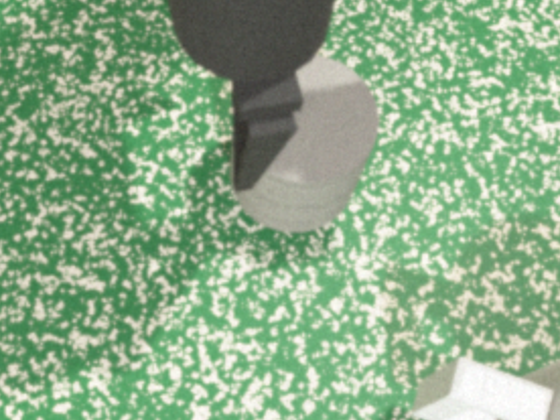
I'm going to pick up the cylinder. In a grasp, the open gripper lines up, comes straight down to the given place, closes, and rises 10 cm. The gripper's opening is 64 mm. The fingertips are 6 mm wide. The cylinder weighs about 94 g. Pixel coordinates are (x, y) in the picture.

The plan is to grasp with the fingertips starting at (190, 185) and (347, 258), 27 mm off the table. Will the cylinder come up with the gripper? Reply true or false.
false
